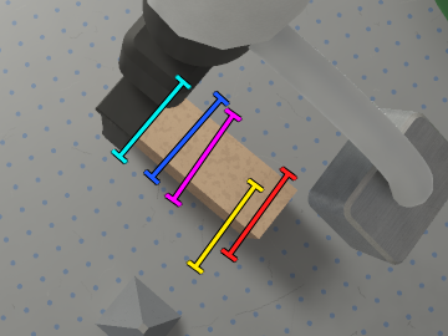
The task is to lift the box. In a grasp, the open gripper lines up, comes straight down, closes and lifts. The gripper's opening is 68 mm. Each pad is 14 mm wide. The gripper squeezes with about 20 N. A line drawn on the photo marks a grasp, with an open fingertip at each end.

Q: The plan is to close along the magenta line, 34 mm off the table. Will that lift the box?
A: Yes
